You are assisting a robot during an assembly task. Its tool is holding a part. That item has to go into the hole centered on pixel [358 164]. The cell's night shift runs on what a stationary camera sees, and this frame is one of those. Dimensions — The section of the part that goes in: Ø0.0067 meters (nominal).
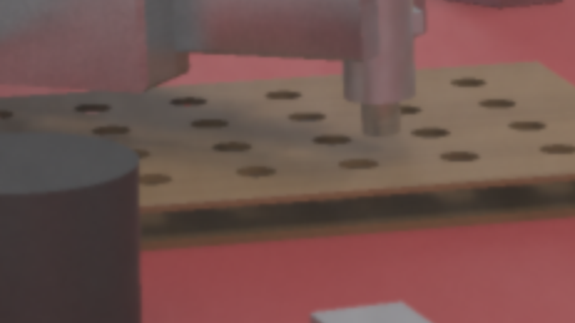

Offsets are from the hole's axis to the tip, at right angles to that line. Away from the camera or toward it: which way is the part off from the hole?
away
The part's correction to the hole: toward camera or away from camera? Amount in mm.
Toward camera, 9.0 mm.
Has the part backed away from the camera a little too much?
Yes
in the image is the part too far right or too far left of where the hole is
too far right
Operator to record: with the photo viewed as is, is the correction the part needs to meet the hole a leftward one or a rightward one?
Leftward
